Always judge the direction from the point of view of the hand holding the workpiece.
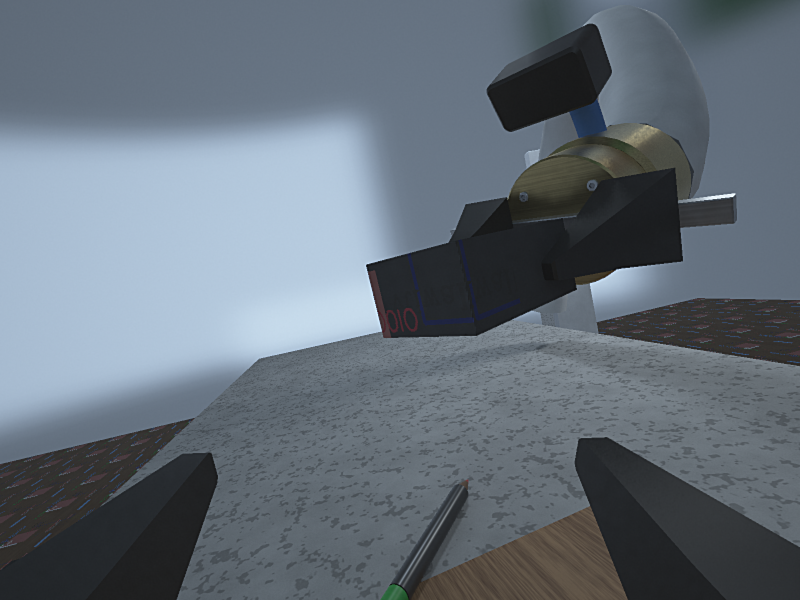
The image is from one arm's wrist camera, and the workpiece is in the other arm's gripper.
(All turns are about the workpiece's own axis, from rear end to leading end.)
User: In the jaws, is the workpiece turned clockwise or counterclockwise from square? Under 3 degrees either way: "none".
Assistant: clockwise

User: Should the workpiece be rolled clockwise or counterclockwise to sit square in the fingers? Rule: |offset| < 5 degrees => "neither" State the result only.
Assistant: counterclockwise
